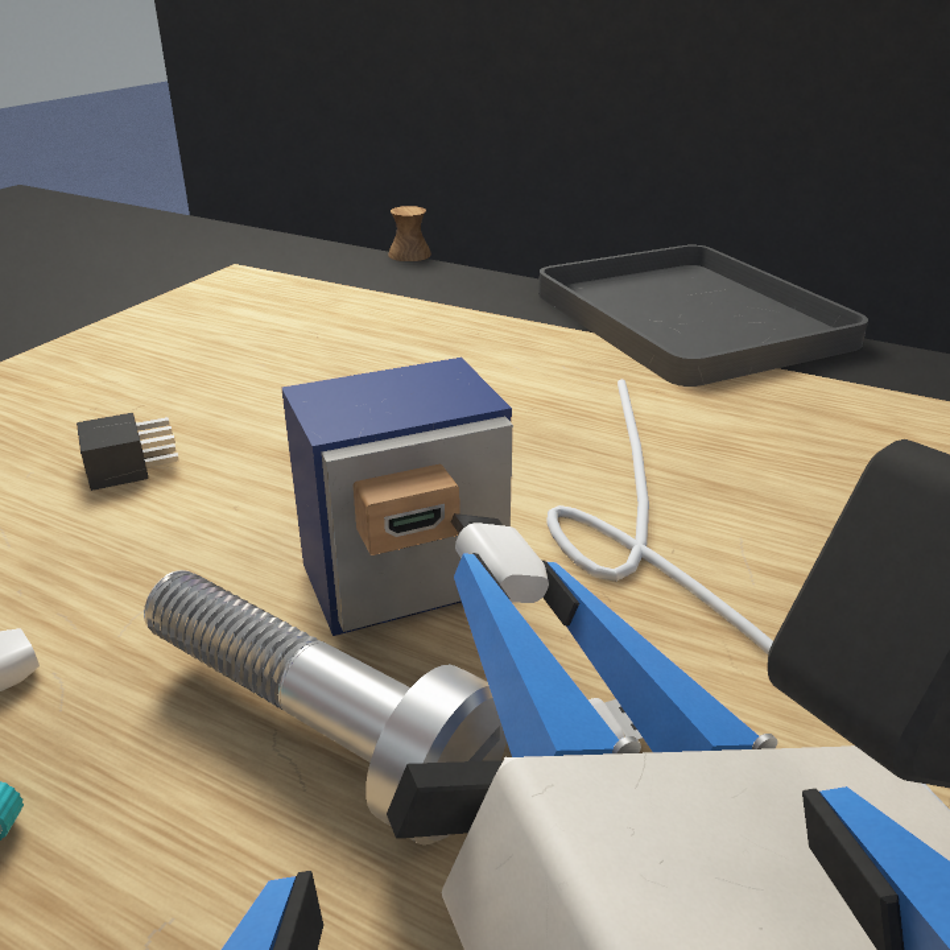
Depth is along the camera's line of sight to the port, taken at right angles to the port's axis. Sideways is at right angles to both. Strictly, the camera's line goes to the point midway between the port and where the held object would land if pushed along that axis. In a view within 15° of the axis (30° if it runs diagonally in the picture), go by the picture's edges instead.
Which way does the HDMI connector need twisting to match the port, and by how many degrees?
Counterclockwise, 22°

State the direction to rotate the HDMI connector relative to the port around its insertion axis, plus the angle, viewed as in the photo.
counterclockwise, 22°

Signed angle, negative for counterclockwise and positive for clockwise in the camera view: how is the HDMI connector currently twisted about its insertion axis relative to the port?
22°

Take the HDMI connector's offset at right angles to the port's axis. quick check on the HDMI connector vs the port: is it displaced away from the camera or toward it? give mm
away from the camera, 11.5 mm

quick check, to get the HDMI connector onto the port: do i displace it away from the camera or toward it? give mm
toward the camera, 11.5 mm

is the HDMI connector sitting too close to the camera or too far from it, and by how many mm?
too far from the camera, 11.5 mm

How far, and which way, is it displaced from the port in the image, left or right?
12.6 mm right

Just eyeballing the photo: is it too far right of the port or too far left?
It's too far right.

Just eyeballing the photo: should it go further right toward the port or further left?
It should go further left.
